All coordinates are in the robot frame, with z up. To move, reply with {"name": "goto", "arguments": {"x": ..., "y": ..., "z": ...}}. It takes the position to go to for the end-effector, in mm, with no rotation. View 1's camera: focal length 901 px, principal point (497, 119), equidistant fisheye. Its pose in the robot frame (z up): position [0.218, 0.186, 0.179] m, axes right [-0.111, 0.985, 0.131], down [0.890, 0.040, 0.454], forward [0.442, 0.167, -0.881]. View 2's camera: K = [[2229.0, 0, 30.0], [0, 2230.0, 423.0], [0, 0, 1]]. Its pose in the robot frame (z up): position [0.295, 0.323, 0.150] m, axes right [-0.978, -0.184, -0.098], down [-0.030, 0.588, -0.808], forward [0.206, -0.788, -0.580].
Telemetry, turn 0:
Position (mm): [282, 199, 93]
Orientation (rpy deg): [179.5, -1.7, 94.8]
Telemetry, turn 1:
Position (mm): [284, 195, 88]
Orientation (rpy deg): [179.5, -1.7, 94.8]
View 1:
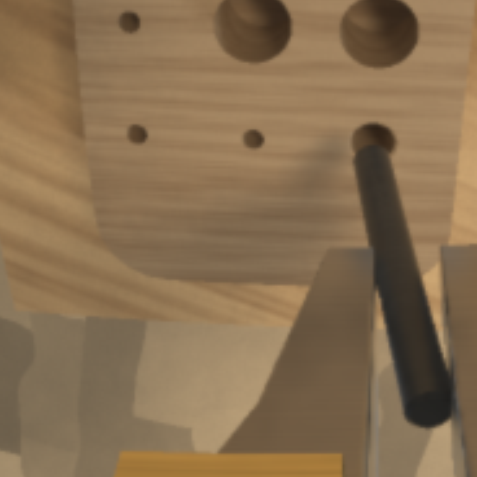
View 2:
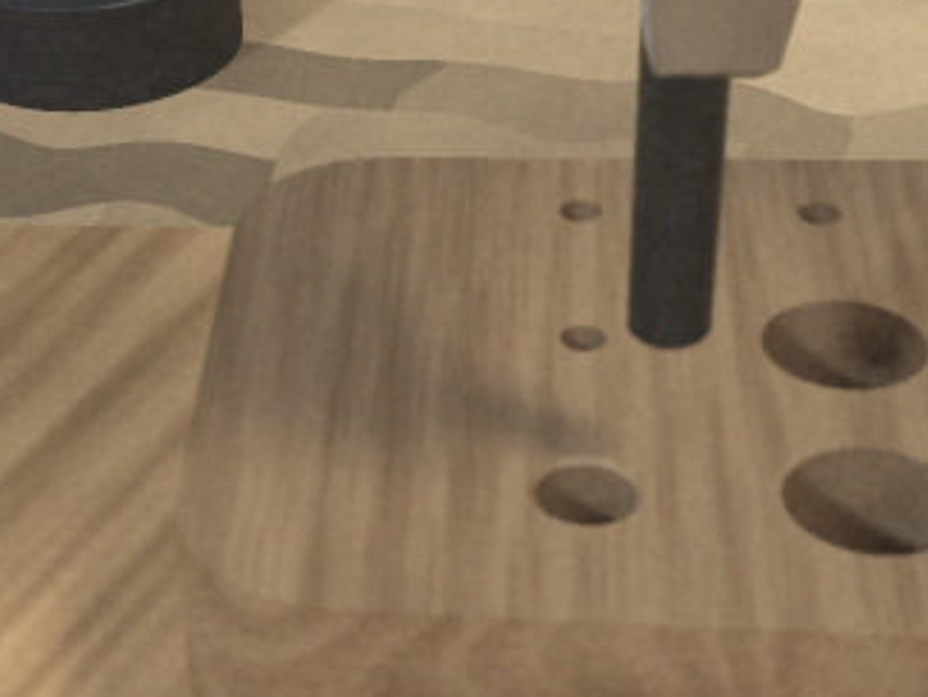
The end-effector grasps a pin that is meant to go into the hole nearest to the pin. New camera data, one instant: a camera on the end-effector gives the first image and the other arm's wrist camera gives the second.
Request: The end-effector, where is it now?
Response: [284, 195, 88]
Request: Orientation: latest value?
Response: [179.5, -1.7, 94.8]
